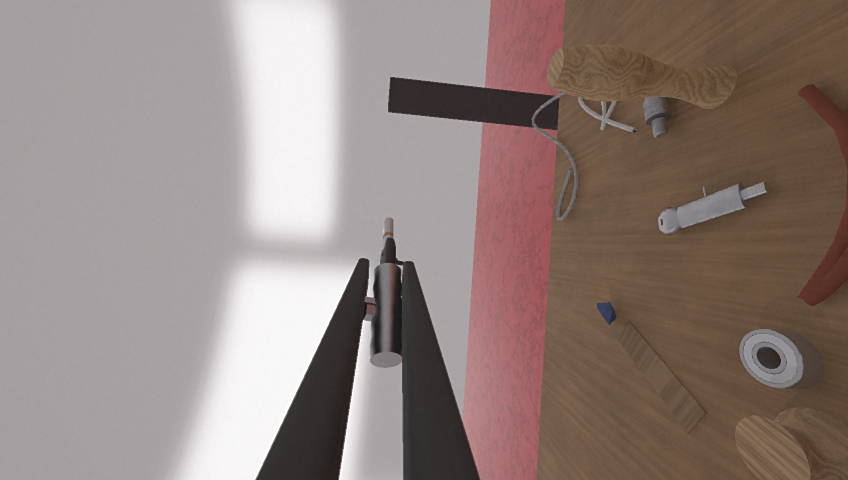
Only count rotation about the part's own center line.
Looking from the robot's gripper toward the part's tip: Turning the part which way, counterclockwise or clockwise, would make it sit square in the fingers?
Counterclockwise

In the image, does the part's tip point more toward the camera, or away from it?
Away

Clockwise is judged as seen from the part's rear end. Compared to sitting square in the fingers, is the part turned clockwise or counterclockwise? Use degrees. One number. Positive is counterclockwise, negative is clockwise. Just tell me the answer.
-14.5
